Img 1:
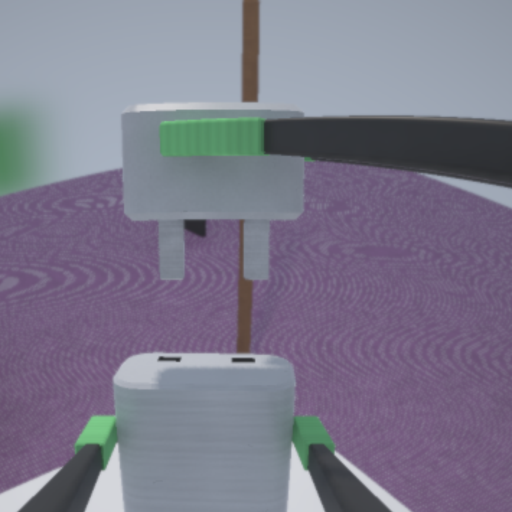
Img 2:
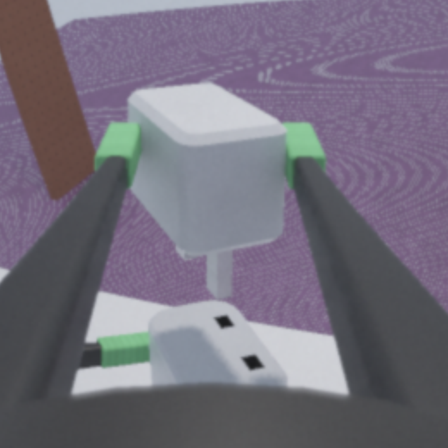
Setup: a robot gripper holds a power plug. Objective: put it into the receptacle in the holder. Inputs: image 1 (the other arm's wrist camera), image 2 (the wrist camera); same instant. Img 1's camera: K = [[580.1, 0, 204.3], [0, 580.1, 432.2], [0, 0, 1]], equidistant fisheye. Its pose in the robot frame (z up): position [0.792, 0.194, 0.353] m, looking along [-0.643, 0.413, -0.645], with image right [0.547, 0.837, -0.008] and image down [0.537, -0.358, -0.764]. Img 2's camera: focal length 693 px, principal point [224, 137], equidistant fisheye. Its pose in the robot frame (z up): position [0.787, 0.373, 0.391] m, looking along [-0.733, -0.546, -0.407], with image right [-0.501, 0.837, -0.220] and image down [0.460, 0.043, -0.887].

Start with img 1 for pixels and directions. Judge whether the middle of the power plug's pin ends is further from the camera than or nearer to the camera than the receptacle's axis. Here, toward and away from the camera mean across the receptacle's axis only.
nearer
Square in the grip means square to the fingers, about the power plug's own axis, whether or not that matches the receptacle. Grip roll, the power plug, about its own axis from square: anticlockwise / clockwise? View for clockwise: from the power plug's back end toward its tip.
anticlockwise
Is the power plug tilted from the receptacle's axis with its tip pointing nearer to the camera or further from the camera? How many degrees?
0 degrees
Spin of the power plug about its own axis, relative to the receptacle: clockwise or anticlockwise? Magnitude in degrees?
anticlockwise, 3 degrees
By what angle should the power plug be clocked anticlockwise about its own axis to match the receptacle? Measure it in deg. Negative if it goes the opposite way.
-3
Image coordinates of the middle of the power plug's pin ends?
[214, 278]
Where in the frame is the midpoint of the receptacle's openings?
[206, 359]
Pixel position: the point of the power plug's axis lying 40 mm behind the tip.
[213, 126]
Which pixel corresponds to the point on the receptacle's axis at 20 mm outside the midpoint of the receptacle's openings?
[205, 293]
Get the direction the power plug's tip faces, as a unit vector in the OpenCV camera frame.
[0.01, 0.90, 0.43]
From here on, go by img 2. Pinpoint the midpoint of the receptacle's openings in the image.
[237, 341]
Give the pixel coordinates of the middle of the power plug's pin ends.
[202, 273]
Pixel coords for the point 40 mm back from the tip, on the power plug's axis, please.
[201, 126]
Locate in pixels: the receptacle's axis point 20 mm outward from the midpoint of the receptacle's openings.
[239, 281]
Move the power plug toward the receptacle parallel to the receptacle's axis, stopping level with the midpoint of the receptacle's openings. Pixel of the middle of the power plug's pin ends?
[202, 355]
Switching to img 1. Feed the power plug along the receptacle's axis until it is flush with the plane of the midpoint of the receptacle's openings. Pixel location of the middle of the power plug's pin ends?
[214, 373]
